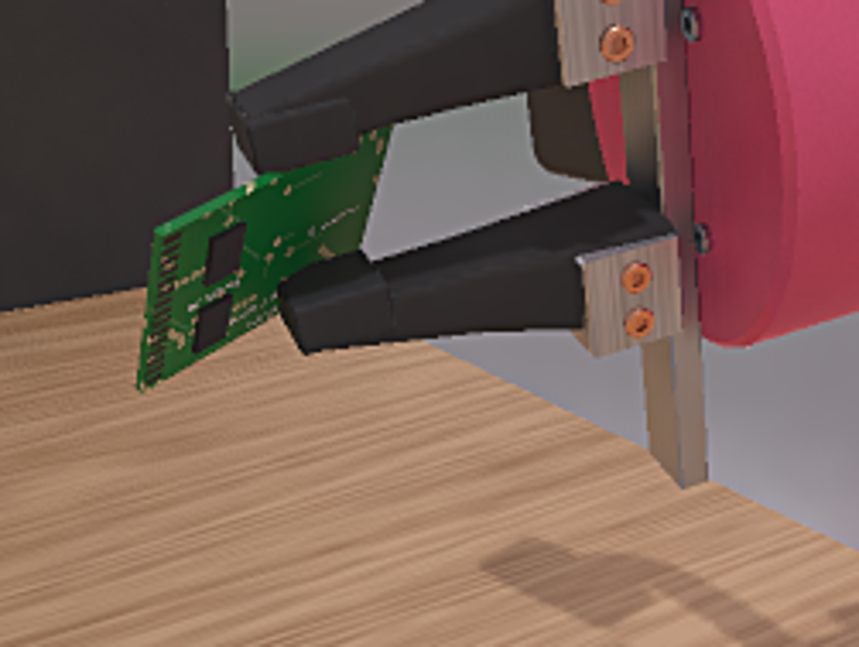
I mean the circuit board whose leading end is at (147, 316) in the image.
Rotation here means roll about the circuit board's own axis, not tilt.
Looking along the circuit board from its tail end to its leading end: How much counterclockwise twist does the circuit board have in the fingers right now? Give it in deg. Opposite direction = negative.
28.5

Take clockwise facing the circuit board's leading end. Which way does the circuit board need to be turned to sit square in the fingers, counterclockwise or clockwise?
counterclockwise

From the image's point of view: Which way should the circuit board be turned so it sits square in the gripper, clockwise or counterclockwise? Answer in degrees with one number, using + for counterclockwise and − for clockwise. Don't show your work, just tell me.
28.5

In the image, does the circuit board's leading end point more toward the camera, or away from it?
toward

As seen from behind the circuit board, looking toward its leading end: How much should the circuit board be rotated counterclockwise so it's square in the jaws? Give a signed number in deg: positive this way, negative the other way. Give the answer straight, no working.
-28.5
